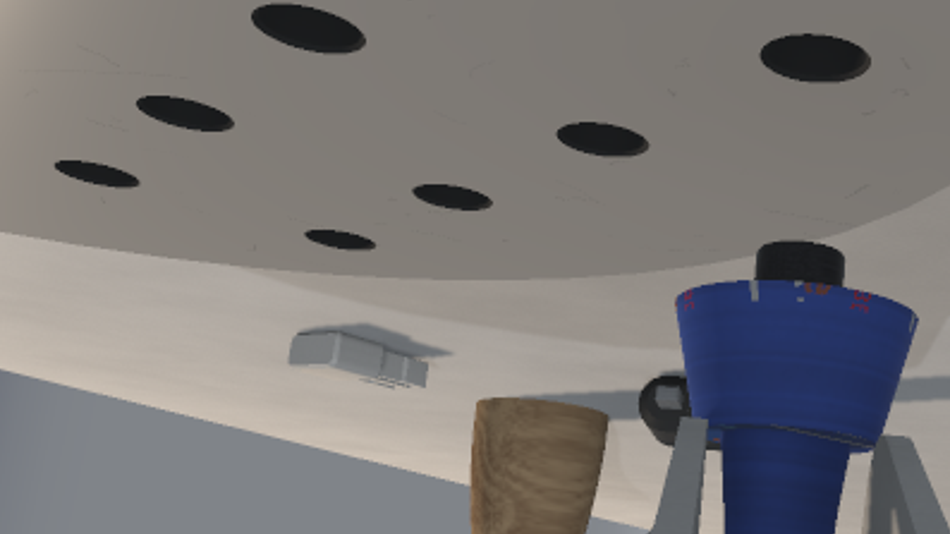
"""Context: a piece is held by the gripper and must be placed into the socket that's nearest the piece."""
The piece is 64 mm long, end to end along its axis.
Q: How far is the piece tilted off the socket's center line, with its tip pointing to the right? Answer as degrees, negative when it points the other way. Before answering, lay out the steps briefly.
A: Tip at (801, 253)
20 mm back along its center line: (784, 460)
If it were straight, that would be at (784, 460)
The difference has a component of 0.0 px to the right
At about 10.82 px/mm, that's 0.0 / 10.82 = 0.0 mm
Its back end leans asin(0.0 / 20) = 0° that way
Final answer: 0
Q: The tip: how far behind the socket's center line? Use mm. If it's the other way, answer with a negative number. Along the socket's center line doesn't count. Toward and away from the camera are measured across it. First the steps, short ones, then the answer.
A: Tip at (801, 253), socket at (815, 59)
Gap along the axis ≈ 18.4 mm
Pushed straight in, it lands at (815, 76)
Its miss has a component of 17.0 px away from the viewer
Scale that way ≈ 4.36 px/mm
Offset = 17.0 / 4.36 = 3.9 mm
Final answer: 3.9
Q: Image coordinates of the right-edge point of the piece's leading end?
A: (843, 256)
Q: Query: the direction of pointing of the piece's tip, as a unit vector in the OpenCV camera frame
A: [0.08, -0.97, 0.23]
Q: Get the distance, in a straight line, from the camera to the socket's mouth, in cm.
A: 12.6 cm
